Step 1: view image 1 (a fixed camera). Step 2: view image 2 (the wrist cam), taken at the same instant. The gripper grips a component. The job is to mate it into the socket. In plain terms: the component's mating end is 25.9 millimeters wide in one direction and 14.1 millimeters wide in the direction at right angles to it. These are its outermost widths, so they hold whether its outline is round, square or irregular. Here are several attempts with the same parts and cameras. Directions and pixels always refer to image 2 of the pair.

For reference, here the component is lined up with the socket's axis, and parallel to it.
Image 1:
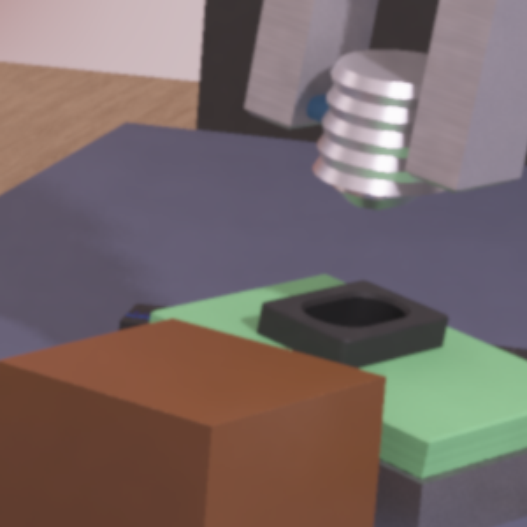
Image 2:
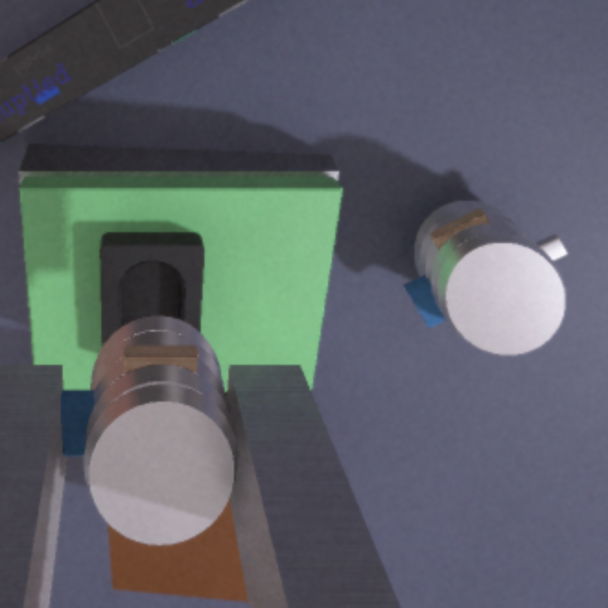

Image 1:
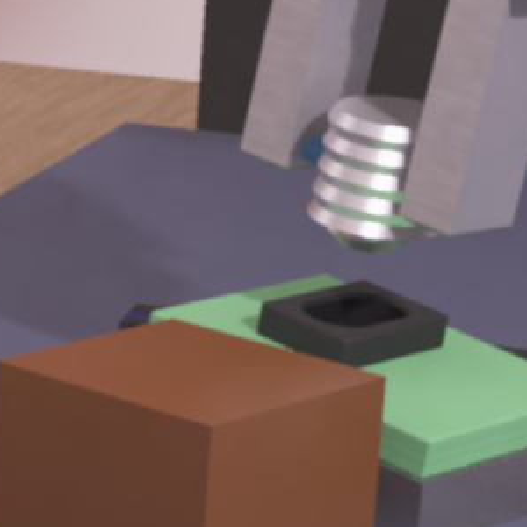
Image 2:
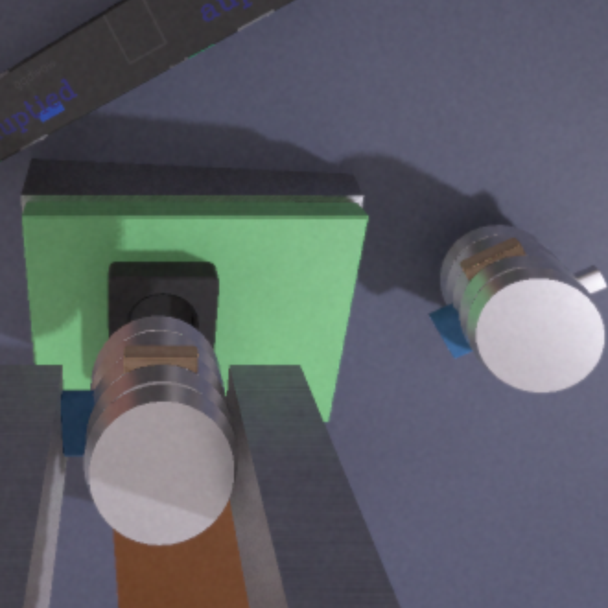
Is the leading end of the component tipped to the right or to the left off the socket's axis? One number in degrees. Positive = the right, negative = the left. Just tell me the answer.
-1
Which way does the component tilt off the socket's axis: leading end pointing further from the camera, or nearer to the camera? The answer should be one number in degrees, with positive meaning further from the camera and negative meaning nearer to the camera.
2
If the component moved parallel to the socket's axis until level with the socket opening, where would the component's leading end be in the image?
[153, 334]

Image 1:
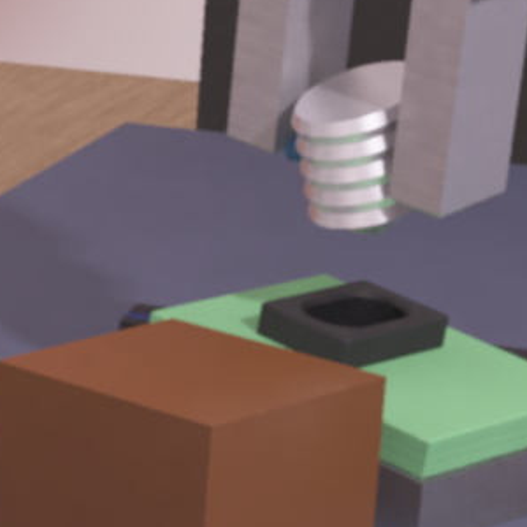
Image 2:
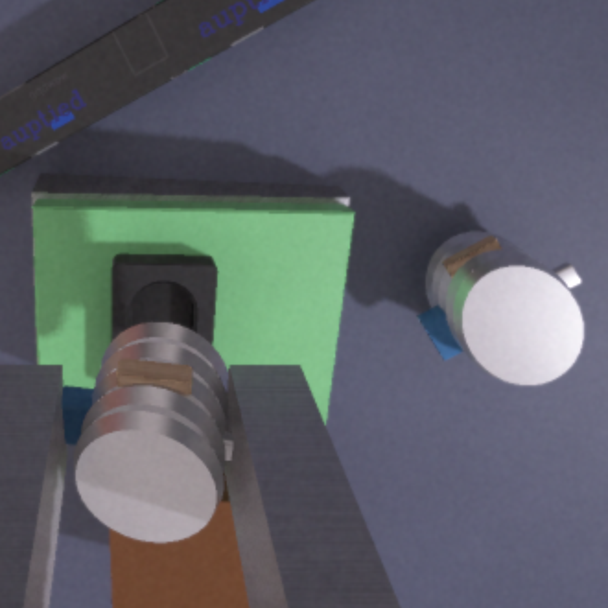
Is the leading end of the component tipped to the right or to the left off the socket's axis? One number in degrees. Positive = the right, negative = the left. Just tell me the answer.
13
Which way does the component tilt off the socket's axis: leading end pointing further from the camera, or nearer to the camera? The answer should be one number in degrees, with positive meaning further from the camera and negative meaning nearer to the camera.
-17
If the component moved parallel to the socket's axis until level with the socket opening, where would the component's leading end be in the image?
[163, 324]
